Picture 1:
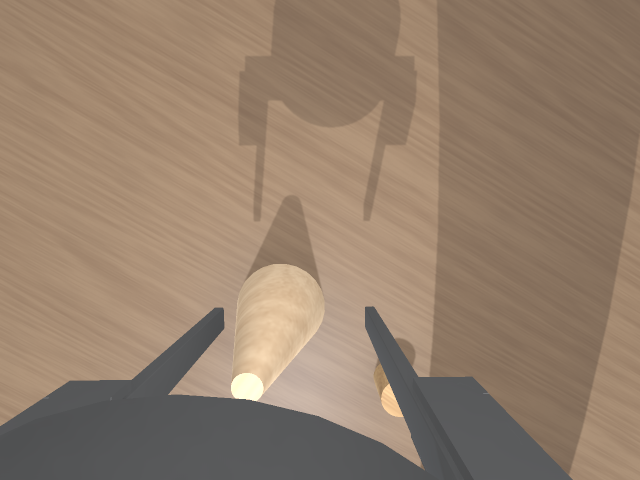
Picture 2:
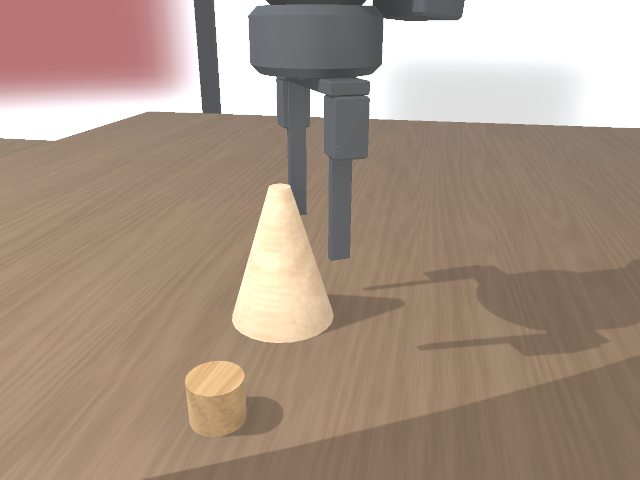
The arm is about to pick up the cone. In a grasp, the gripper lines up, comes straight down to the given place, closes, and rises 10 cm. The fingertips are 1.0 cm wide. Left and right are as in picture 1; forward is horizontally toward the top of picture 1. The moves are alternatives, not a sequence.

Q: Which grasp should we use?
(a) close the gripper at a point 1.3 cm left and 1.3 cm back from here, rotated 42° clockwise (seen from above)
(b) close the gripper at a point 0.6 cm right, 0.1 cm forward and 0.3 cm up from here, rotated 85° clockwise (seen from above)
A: (a)

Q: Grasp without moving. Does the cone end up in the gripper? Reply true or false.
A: false

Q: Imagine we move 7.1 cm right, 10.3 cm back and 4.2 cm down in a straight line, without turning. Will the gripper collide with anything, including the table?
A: Yes.
